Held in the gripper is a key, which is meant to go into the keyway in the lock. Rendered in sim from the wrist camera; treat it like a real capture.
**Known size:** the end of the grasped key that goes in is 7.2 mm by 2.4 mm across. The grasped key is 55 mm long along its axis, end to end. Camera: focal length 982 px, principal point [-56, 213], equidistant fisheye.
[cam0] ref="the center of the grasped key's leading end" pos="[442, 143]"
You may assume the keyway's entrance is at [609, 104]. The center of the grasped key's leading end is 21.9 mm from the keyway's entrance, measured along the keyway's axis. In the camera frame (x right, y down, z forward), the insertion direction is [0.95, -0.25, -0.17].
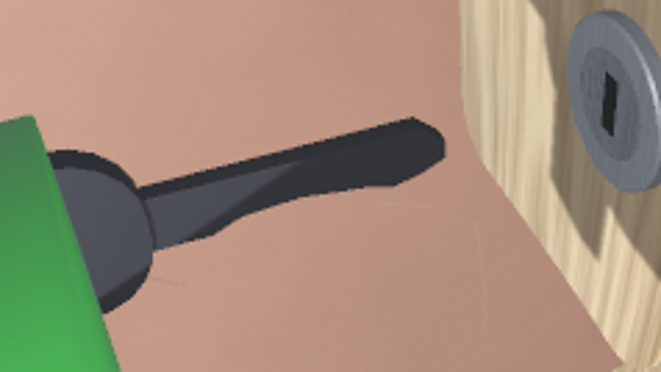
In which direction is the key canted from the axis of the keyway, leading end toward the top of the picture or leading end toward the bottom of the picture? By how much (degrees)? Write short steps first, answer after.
Leading end at [442, 143]
30 mm back along its center line: [179, 211]
If it were straight, that would be at [180, 214]
The difference has a component of 3.0 px toward the top of the picture
At about 9.51 px/mm, that's 3.0 / 9.51 = 0.3 mm
Its back end leans asin(0.3 / 30) = 1° that way, so its leading end points toward the bottom of the picture
=> 1° down
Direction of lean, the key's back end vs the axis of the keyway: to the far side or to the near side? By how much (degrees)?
1° to the far side
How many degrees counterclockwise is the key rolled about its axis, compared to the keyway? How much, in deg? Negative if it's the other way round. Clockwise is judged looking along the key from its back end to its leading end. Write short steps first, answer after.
Across its leading end, its midline runs from [441, 135] to [442, 151]
Matched to the keyway, that would run from [441, 135] to [442, 151]
So it's rolled about 0°
=> 0
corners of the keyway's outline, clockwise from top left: [605, 69], [618, 82], [613, 138], [600, 125]
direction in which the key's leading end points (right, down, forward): [0.95, -0.24, -0.18]
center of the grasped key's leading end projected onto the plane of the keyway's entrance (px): [607, 96]
